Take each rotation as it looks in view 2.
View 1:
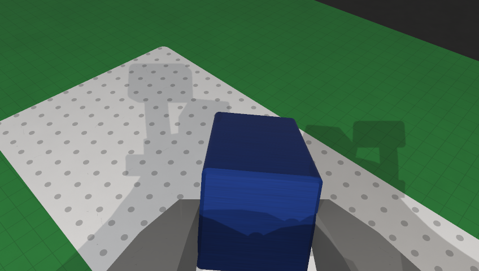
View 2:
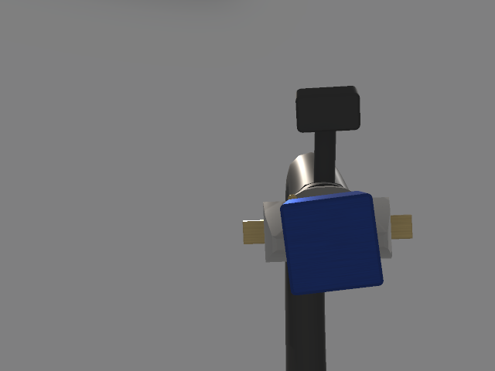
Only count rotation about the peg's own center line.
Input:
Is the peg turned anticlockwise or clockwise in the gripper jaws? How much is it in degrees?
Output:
5 degrees anticlockwise
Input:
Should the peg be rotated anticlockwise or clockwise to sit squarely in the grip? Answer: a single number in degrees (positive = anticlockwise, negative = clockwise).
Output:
-5
